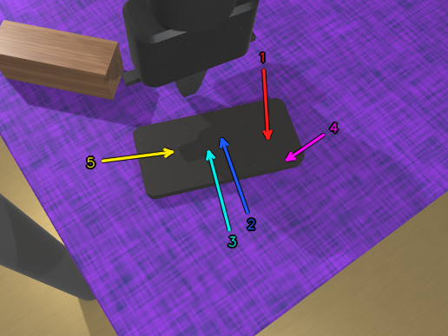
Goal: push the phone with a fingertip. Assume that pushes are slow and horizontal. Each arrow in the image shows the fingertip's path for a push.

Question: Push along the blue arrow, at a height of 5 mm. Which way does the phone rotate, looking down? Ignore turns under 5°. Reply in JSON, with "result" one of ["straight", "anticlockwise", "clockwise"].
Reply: {"result": "anticlockwise"}
